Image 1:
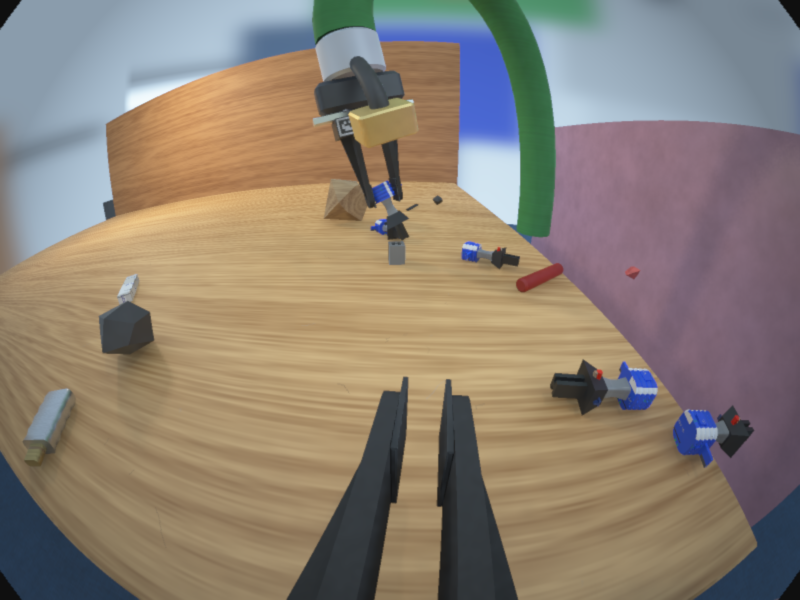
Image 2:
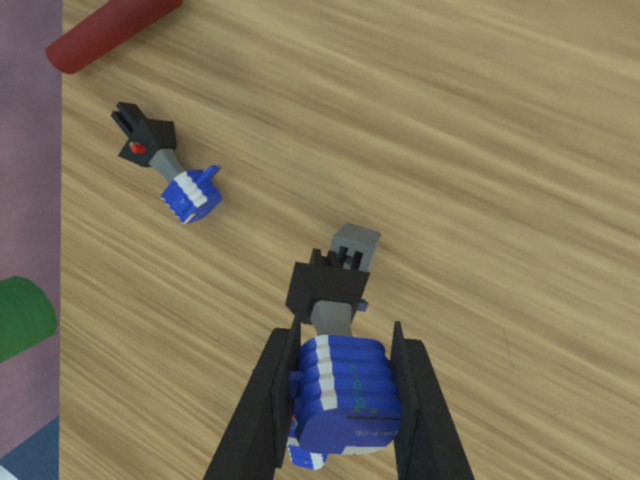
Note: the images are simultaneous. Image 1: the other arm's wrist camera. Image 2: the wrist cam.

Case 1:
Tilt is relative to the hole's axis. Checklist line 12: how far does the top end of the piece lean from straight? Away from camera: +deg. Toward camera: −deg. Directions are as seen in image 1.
5°
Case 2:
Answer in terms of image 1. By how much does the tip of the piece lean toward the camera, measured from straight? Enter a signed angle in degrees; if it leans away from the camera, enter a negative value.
5°
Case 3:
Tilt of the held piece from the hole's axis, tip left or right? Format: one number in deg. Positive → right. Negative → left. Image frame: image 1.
26
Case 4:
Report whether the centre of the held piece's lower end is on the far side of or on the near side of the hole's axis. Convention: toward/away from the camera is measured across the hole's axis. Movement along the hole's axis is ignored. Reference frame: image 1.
Far side
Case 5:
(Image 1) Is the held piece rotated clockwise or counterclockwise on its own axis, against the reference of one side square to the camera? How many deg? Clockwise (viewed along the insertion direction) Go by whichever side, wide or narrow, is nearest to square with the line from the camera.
Can't tell exactly from this view: somewhere between 28° clockwise and 25° counterclockwise. A closer look or another angle would help.
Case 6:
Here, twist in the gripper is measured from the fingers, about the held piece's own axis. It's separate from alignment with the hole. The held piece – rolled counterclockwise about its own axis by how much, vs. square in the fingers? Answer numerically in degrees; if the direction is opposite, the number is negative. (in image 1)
-14
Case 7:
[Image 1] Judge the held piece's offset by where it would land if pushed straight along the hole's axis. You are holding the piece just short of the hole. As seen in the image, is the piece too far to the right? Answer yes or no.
Yes
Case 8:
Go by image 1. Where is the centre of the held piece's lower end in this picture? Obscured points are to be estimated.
(405, 238)
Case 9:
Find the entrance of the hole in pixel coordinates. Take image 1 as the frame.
(396, 243)
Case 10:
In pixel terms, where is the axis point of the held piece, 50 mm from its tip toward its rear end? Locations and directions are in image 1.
(380, 190)
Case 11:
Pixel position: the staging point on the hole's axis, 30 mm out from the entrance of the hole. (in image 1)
(396, 211)
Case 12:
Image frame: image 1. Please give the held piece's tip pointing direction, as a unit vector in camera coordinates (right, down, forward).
[0.44, 0.83, 0.34]
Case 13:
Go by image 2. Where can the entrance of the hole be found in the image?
(348, 260)
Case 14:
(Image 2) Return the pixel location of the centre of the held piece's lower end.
(321, 259)
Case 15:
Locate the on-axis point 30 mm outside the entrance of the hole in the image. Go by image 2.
(322, 301)
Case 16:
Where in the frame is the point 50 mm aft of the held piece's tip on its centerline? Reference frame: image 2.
(346, 404)
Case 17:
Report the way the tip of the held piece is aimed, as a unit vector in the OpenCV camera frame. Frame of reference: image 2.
[-0.09, -0.52, 0.85]
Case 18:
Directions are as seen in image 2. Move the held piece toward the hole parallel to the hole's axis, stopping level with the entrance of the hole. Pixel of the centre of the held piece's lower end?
(325, 254)
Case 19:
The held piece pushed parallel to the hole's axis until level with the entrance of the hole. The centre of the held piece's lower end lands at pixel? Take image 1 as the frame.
(405, 243)
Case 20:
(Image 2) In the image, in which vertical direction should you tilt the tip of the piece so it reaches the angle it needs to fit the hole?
Down
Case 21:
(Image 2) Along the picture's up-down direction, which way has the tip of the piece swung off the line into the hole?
Upward
